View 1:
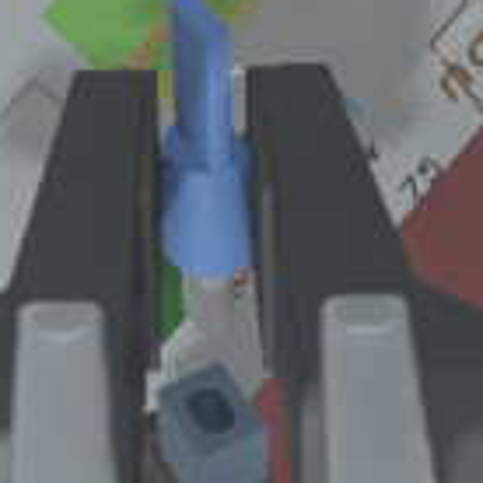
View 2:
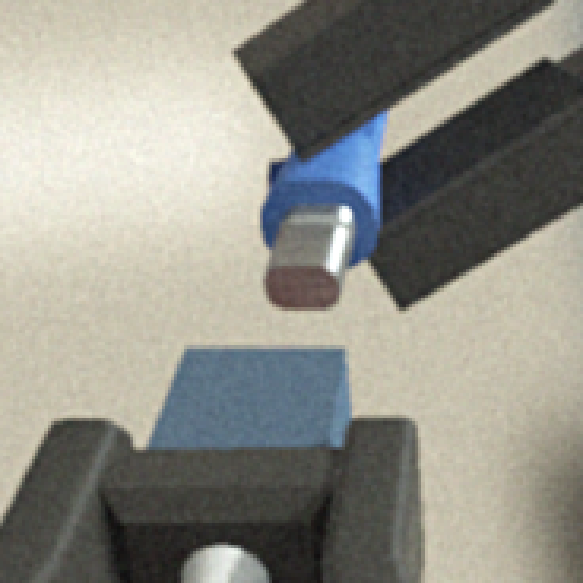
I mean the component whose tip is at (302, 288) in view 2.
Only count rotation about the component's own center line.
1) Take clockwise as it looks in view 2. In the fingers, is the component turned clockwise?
Yes

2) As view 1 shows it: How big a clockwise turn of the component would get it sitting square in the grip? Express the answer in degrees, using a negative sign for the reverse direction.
28

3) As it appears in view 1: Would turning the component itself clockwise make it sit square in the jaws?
Yes

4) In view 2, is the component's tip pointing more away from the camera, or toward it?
Toward
